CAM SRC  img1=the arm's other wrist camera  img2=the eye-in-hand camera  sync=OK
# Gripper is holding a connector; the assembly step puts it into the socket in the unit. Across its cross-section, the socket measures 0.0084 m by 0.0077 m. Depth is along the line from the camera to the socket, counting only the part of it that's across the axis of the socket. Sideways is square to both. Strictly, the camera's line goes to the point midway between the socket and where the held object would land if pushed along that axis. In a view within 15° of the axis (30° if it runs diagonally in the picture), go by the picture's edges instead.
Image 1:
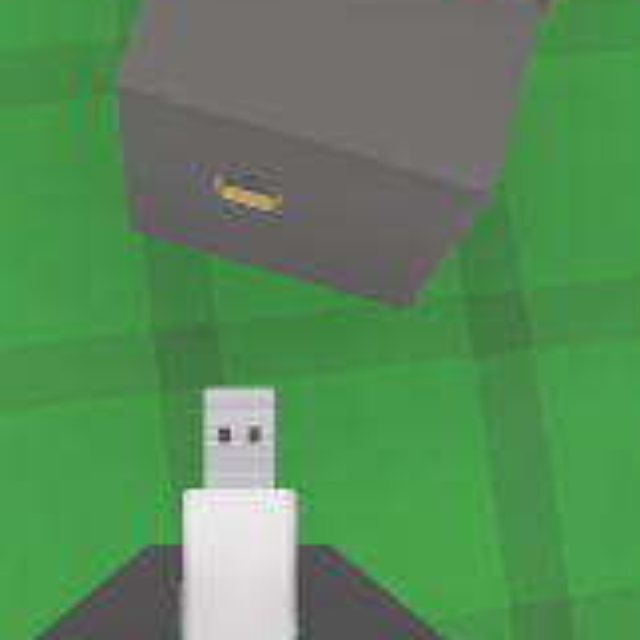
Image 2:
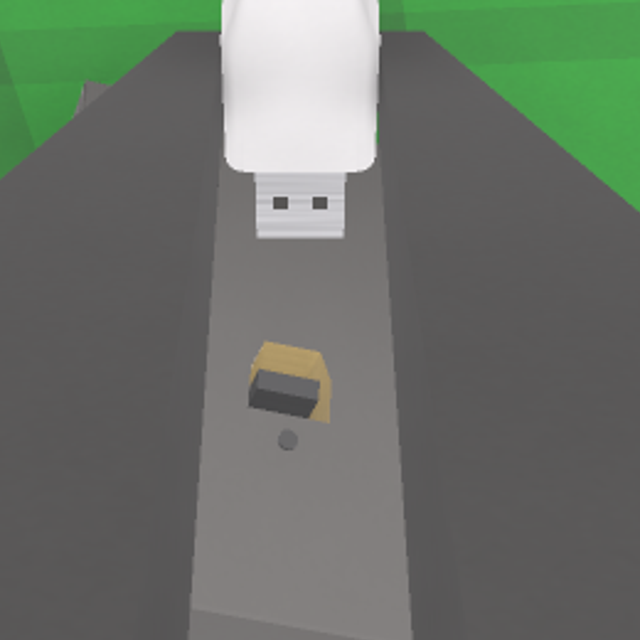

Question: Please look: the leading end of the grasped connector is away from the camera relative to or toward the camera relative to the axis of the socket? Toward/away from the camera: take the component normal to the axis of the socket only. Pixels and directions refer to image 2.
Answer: Away
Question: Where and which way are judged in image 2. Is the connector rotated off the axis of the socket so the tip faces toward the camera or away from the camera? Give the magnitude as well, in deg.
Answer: Away, 6°
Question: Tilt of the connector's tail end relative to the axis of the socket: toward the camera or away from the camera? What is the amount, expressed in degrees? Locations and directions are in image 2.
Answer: Toward, 6°
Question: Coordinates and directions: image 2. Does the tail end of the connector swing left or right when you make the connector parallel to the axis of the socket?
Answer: Right
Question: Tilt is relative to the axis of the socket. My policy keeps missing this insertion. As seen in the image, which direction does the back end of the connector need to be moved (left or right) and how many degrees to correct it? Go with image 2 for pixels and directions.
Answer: Right, 15 degrees
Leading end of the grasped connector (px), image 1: (239, 392)
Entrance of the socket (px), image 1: (247, 194)
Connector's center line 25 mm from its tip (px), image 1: (239, 604)
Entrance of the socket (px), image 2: (290, 380)
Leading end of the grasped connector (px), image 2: (300, 206)
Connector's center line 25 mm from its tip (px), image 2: (300, 32)
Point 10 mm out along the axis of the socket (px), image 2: (319, 327)
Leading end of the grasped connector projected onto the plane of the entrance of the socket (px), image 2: (238, 333)
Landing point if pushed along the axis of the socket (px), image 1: (290, 217)
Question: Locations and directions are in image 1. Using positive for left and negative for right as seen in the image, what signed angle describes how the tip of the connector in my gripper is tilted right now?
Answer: 16°
